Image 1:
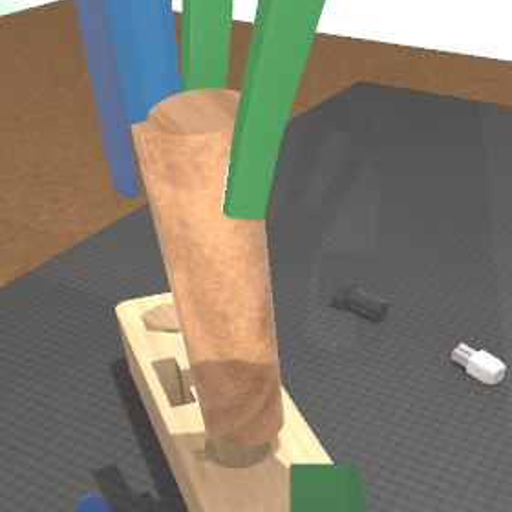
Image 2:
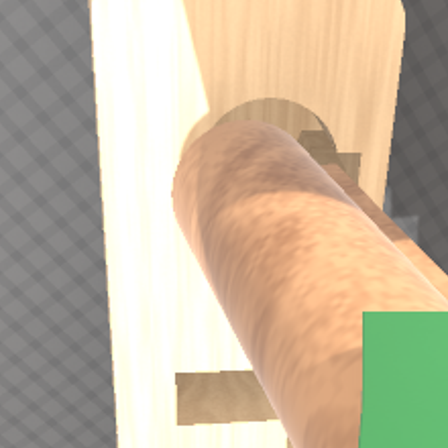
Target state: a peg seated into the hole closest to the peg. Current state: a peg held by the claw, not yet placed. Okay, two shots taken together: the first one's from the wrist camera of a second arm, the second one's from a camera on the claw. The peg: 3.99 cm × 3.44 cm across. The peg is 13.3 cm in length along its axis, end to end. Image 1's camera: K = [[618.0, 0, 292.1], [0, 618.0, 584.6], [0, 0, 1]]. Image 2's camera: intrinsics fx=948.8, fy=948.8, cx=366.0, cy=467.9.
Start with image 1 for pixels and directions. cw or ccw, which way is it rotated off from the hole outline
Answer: ccw

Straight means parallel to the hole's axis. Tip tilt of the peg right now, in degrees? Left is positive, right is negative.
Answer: -4.3°

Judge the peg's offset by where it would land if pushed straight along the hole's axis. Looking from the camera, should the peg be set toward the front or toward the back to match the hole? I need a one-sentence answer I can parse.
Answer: It should be set toward the front.

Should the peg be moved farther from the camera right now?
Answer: No

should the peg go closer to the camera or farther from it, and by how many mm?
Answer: closer to the camera, 3.5 mm

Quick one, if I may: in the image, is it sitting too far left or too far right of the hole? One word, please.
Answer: right

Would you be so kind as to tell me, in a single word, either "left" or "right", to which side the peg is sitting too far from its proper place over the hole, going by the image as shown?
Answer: right

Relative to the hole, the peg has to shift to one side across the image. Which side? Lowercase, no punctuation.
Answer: left

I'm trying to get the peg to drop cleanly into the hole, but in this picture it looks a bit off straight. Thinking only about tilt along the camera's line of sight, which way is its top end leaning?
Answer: Toward the camera
